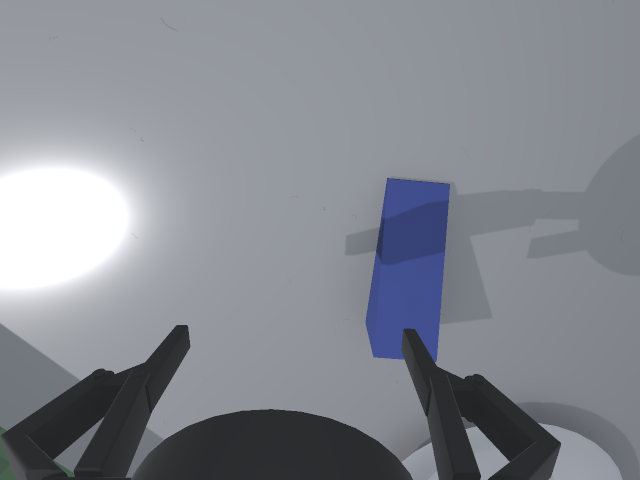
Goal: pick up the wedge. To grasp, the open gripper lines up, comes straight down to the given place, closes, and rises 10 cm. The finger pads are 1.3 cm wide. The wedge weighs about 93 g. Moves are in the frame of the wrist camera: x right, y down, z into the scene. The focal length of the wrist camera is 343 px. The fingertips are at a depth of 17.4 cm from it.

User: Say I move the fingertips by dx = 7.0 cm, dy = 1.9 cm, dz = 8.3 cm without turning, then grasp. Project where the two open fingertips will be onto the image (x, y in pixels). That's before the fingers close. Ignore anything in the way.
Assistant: (325, 331) and (469, 333)

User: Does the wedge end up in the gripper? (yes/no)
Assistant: yes

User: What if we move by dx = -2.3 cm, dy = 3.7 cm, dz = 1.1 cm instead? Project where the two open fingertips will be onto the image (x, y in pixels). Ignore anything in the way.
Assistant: (153, 398) and (354, 401)
